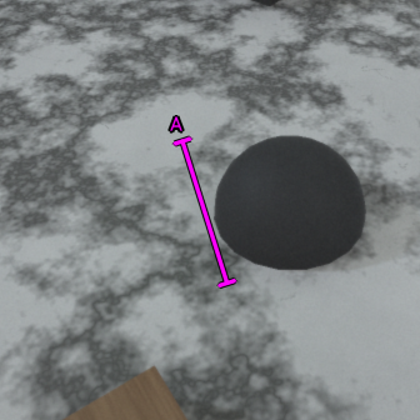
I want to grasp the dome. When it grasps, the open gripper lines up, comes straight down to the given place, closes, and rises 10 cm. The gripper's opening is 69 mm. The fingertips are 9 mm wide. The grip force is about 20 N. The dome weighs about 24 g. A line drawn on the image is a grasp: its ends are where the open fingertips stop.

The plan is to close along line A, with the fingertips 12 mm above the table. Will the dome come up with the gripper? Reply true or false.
false
